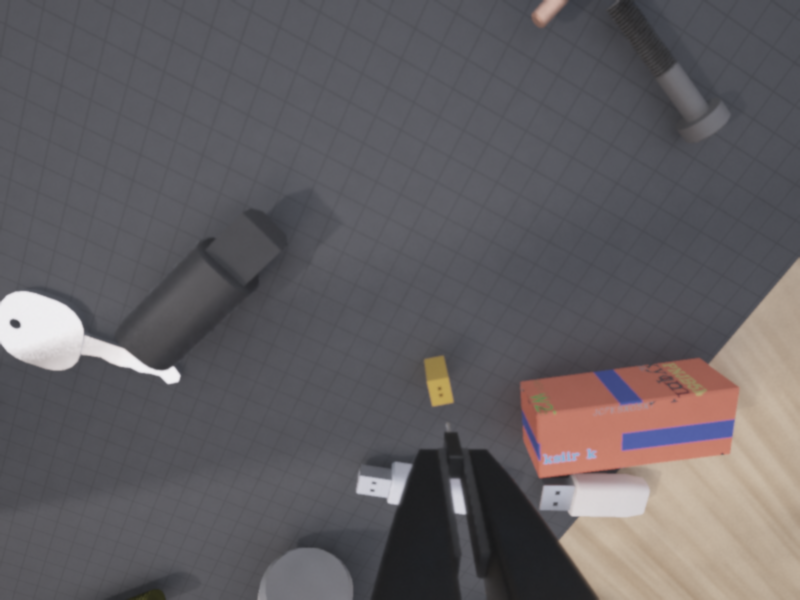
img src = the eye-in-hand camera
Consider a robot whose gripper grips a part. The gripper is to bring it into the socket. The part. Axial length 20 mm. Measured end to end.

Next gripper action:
Swing the part's rear end 9° further from the camera, pivoting on its tip. Roll it 14° anticlockwise, as seen from its rear end. Move the part 1.5 mm nearer to the camera. Then guide it straight in.

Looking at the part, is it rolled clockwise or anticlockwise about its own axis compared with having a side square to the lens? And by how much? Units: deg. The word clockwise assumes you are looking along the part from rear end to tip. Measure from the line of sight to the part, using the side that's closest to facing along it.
13° clockwise

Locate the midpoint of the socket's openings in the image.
(440, 392)

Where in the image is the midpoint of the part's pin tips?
(447, 428)

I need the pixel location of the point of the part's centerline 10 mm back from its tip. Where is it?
(451, 446)

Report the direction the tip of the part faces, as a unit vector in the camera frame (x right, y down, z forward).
[0.01, -0.20, 0.98]

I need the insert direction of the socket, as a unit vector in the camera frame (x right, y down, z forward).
[-0.01, -0.35, 0.94]

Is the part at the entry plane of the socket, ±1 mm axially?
No

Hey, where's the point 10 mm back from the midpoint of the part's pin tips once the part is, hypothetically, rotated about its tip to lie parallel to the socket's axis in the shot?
(451, 451)

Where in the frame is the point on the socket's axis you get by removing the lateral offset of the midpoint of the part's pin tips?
(445, 423)

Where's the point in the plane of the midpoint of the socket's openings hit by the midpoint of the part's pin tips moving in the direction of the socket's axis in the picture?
(441, 395)
